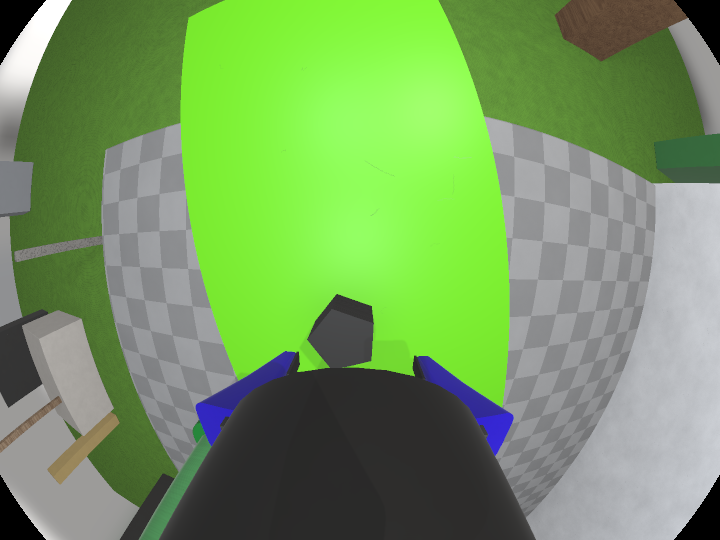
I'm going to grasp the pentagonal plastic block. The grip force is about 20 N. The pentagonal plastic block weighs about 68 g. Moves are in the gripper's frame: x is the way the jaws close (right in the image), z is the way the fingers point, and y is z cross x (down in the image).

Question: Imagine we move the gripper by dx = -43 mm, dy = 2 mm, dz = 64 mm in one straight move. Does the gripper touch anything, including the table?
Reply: Yes.

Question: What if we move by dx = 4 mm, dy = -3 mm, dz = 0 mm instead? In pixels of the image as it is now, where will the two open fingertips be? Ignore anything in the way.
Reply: [305, 354] and [420, 357]

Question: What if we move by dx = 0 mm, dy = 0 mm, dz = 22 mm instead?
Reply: [307, 340] and [406, 343]

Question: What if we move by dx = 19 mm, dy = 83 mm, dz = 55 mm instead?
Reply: [340, 407] and [410, 408]

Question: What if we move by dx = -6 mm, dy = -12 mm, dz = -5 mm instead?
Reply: [284, 342] and [405, 347]

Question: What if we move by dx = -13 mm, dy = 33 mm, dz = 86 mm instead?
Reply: [308, 340] and [377, 343]

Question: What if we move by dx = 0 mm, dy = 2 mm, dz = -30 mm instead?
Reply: [286, 395] and [424, 400]

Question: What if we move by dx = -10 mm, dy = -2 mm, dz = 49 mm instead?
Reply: [300, 320] and [386, 324]
